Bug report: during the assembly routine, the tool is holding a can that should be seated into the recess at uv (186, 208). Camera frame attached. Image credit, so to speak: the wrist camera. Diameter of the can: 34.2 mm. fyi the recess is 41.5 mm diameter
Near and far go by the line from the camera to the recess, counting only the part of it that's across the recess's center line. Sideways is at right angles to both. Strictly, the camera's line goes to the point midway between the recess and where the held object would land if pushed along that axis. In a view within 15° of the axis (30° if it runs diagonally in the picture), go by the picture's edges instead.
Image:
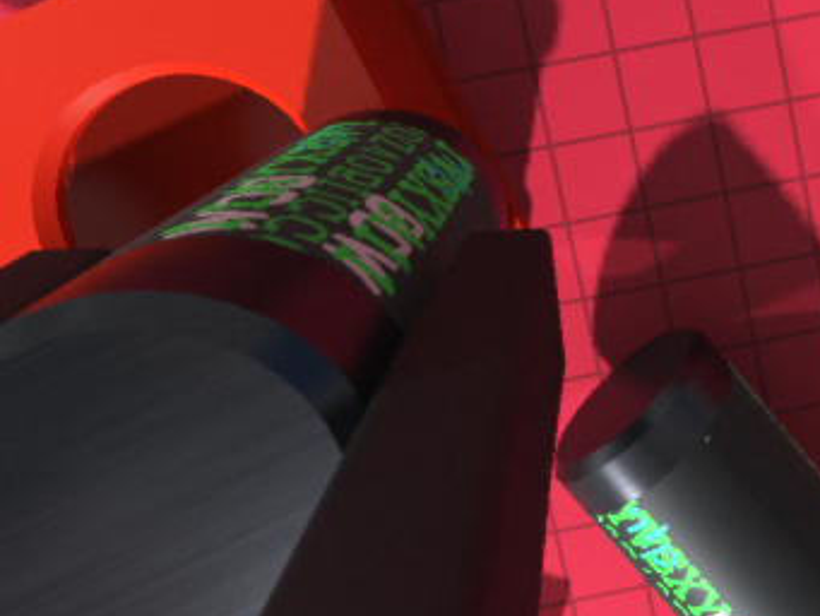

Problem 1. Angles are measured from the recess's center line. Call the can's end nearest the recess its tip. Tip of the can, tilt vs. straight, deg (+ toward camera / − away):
-5°

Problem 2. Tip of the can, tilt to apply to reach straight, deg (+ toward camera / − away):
5°

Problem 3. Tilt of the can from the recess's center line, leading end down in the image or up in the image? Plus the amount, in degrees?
up, 6°

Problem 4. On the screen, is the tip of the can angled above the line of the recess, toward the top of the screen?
Yes

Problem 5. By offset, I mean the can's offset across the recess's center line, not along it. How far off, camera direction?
28.5 mm too close to the camera.

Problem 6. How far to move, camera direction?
28.5 mm away from the camera.
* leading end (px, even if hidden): (392,215)
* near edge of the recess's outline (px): (303,143)
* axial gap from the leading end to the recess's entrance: 3.9 mm
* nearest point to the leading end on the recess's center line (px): (168,216)
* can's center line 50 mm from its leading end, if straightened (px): (154,389)
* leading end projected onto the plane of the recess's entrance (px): (403,208)
